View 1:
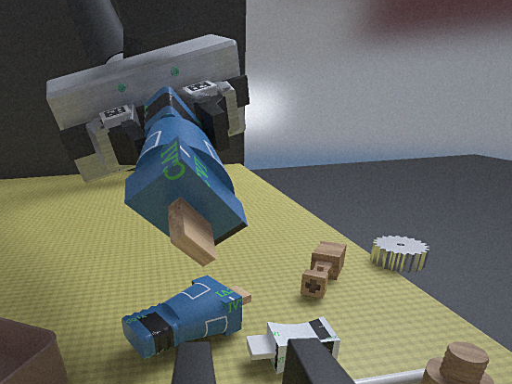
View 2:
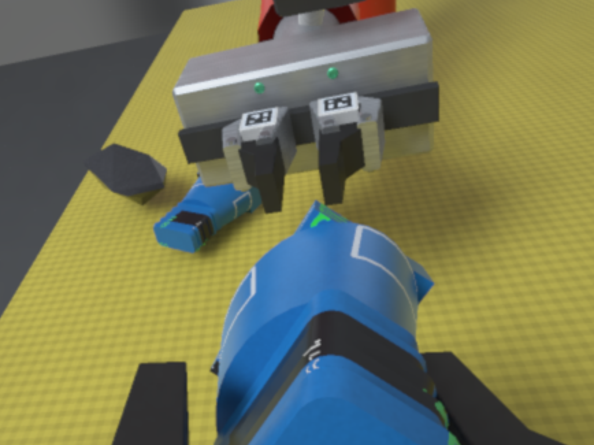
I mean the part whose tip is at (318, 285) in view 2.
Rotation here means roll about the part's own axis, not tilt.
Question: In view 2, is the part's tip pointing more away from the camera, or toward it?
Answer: Away

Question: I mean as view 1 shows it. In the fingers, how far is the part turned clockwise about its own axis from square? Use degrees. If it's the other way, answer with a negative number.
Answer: -31

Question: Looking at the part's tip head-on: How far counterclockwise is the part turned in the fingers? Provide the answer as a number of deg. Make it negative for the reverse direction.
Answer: +31
